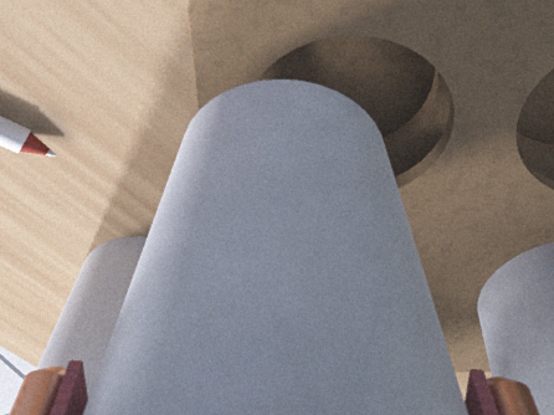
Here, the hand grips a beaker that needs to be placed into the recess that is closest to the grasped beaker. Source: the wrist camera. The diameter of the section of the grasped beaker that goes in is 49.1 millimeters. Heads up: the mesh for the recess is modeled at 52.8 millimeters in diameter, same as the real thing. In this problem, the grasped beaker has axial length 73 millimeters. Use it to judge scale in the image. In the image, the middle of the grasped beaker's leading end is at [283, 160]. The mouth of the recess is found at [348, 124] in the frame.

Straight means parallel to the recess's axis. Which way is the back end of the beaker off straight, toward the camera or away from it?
Away from the camera, by 2°.

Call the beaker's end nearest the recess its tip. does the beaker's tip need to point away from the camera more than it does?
yes

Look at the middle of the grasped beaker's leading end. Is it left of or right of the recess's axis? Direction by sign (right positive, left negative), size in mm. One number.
-16.6

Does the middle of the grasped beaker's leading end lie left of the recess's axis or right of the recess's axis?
left

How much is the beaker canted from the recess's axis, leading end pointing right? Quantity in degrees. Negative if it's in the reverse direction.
1

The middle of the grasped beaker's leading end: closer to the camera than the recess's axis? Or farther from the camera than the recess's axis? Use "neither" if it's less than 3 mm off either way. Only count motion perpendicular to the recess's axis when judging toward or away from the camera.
neither

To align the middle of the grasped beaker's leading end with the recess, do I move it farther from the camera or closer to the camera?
closer

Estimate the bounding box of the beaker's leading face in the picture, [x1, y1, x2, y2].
[182, 80, 385, 228]

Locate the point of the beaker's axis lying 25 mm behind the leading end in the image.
[280, 252]

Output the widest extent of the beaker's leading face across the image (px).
203

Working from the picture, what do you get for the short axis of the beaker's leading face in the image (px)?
148

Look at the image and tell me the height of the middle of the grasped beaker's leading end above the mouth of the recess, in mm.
8.9

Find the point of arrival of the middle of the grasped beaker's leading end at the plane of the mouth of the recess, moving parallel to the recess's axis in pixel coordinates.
[282, 134]

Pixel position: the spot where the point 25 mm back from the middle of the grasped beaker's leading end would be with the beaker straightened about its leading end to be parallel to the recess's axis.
[283, 250]

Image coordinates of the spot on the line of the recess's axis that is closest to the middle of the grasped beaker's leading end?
[351, 149]
